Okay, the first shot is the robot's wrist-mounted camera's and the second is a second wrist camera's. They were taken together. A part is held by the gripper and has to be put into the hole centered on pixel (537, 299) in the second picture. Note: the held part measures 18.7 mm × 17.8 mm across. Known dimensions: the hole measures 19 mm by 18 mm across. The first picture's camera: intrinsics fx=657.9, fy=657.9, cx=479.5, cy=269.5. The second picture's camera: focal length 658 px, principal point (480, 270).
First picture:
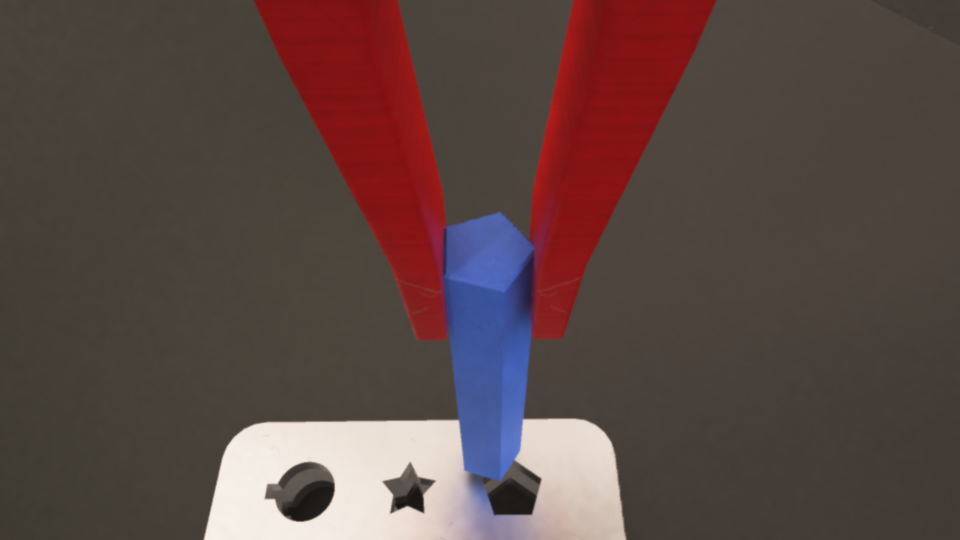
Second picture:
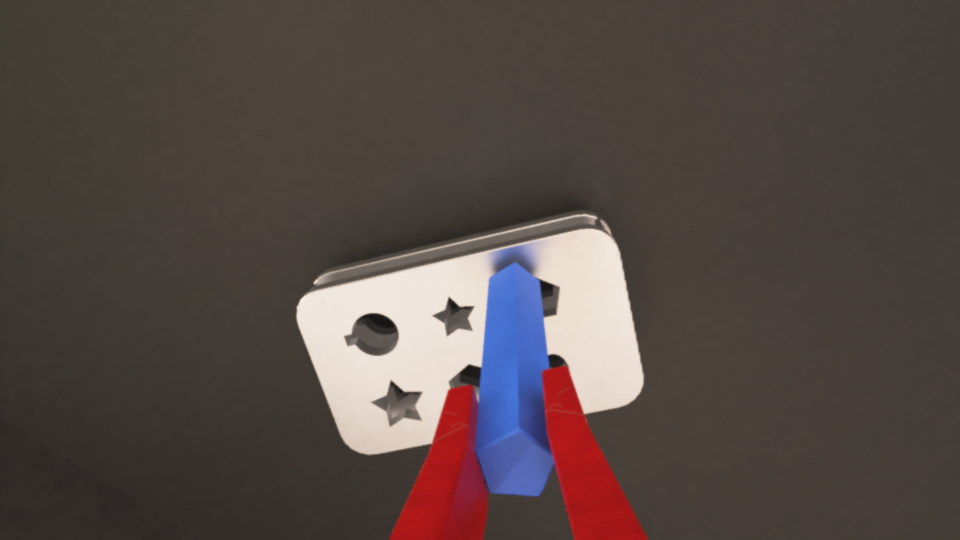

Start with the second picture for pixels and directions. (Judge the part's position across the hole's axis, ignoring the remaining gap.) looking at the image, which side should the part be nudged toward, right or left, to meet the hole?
right
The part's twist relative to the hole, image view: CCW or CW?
CW
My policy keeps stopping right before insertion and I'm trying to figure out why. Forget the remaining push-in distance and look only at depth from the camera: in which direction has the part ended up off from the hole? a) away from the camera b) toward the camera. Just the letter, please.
b
